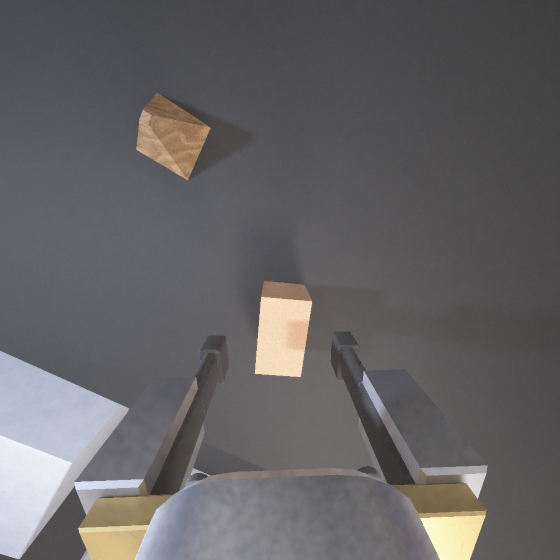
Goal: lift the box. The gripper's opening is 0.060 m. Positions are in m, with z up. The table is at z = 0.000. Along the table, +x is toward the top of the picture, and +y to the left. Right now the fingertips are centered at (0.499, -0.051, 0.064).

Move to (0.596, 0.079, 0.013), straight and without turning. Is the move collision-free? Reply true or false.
true
